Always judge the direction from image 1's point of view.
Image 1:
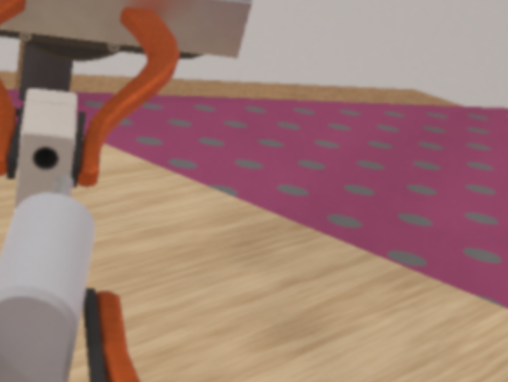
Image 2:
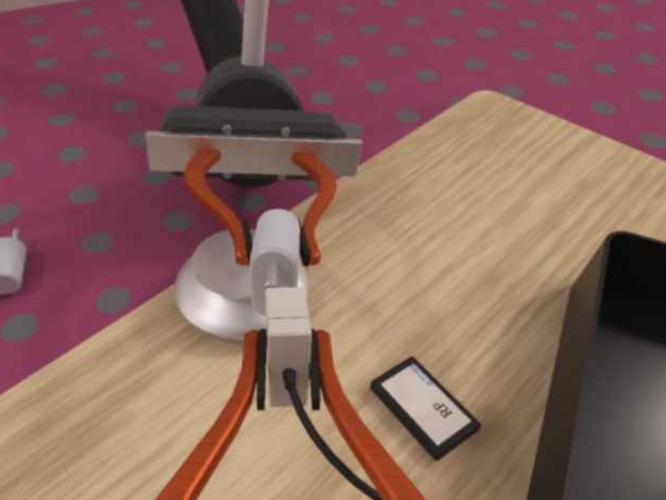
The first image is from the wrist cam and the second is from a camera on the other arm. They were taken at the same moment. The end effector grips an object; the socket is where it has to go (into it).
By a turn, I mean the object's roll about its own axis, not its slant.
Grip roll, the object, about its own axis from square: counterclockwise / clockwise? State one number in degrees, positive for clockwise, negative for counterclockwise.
5
